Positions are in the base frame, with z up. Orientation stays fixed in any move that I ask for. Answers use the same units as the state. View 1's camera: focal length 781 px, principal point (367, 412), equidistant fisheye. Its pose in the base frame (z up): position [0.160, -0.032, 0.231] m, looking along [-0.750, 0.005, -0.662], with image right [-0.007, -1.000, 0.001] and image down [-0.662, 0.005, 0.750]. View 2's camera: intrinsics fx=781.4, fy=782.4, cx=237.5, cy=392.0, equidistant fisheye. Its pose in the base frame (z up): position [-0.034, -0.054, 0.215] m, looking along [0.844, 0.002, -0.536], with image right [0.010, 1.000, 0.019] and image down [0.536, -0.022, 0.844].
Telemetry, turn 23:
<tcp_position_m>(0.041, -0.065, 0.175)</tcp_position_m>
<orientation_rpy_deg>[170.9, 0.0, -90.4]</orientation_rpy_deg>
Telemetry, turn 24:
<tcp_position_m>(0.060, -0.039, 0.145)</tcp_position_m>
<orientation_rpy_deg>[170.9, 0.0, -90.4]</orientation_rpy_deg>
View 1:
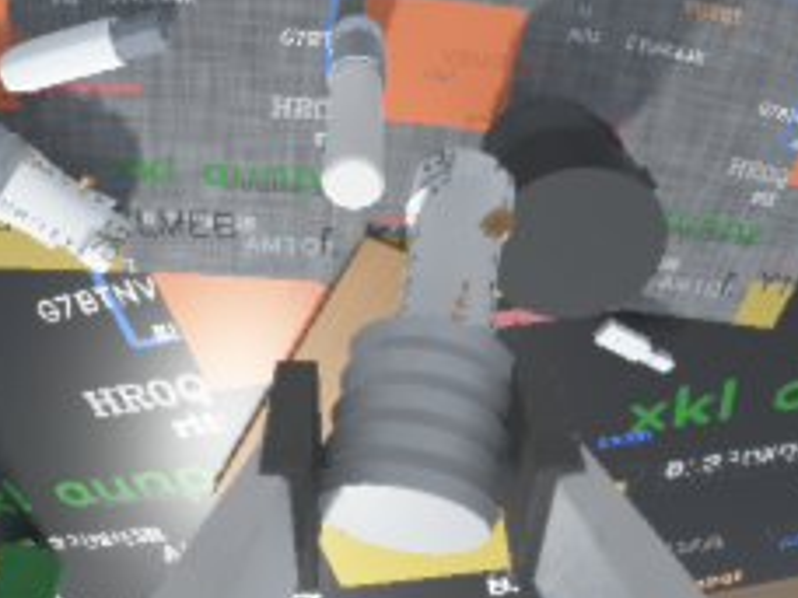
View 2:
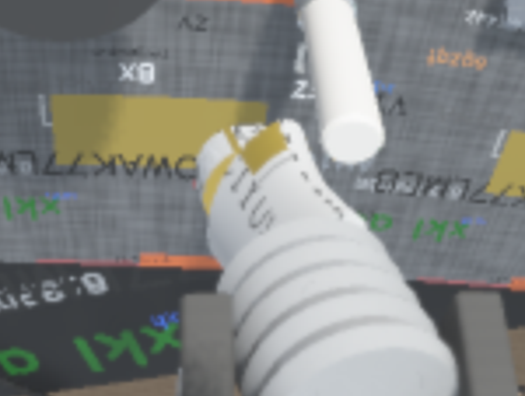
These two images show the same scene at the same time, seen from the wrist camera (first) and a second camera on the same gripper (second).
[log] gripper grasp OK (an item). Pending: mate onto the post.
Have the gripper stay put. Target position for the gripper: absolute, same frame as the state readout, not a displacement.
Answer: (0.060, -0.039, 0.145)

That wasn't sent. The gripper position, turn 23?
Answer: (0.041, -0.065, 0.175)

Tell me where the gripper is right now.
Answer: (0.060, -0.039, 0.145)
